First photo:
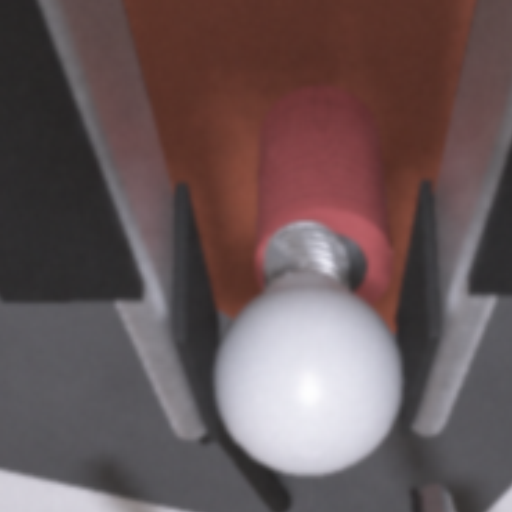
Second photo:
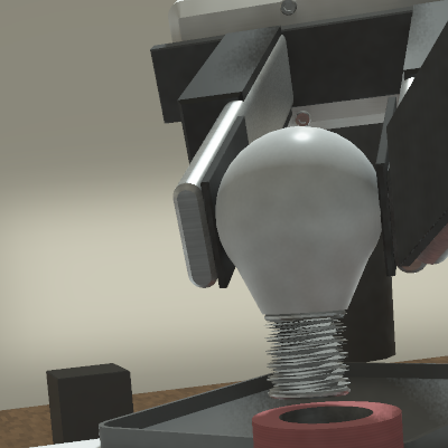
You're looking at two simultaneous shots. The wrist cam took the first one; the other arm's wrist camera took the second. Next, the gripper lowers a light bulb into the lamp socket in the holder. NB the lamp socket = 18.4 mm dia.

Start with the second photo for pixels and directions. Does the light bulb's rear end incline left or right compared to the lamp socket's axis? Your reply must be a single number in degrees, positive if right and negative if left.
+1

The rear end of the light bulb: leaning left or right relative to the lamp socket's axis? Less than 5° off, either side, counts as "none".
none

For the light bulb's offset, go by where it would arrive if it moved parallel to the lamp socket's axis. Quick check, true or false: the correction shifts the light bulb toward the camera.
True

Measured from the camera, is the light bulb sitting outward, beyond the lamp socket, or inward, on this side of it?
Outward

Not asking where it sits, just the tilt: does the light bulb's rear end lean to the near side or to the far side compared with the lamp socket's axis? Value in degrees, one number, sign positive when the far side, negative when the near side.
+4

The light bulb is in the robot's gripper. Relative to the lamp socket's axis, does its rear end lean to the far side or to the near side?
Far side
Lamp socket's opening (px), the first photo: (324, 268)
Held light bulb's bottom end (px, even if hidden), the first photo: (305, 255)
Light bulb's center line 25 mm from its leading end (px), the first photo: (307, 335)
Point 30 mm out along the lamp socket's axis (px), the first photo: (328, 371)
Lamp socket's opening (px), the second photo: (325, 414)
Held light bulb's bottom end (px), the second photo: (309, 395)
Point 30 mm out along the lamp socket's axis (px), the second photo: (315, 262)
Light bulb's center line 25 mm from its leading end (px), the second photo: (302, 272)
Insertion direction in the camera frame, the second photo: [0.09, 0.99, 0.12]
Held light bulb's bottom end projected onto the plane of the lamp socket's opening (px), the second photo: (310, 409)
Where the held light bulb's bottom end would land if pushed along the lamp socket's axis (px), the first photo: (305, 246)

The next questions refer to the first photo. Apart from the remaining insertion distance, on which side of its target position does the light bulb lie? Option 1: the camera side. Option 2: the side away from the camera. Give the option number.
1

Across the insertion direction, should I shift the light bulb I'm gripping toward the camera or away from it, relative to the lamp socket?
I should shift it away from the camera.
